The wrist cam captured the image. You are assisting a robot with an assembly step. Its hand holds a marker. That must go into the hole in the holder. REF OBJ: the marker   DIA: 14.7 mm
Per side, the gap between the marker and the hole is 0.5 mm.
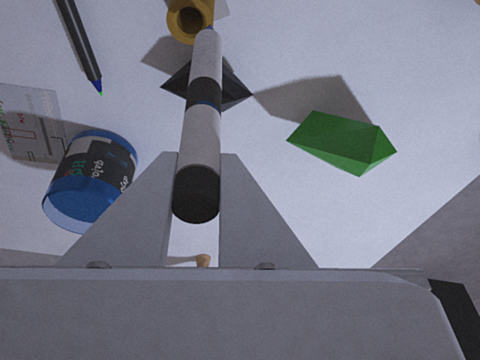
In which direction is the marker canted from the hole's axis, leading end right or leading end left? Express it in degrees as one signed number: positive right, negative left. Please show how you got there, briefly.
Leading end at (209, 25)
50 mm back along its center line: (206, 69)
If it were straight, that would be at (206, 69)
The difference has a component of 0.0 px right
At about 2.13 px/mm, that's 0.0 / 2.13 = 0.0 mm
Its tail end leans asin(0.0 / 50) = 0° that way
Final answer: 0

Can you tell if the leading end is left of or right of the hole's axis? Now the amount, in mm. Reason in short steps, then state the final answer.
Leading end at (209, 25), hole at (189, 22)
Gap along the axis ≈ 4.8 mm
Pushed straight in, it lands at (210, 22)
Its miss has a component of 20.2 px right
Scale that way ≈ 1.75 px/mm
Offset = 20.2 / 1.75 = 11.5 mm
Final answer: right, 11.5 mm

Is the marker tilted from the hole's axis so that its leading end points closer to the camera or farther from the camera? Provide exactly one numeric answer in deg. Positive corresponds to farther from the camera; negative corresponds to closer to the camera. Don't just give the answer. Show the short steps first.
Leading end at (209, 25)
50 mm back along its center line: (206, 69)
If it were straight, that would be at (206, 69)
The difference has a component of 0.0 px closer to the camera
At about 1.92 px/mm, that's 0.0 / 1.92 = 0.0 mm
Its tail end leans asin(0.0 / 50) = 0° that way
Final answer: 0
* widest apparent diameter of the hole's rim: 29 px
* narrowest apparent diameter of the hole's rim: 26 px
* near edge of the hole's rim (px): (191, 8)
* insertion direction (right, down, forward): [-0.03, -0.73, 0.69]
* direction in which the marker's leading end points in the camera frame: [-0.03, -0.73, 0.69]
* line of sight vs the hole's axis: 23°
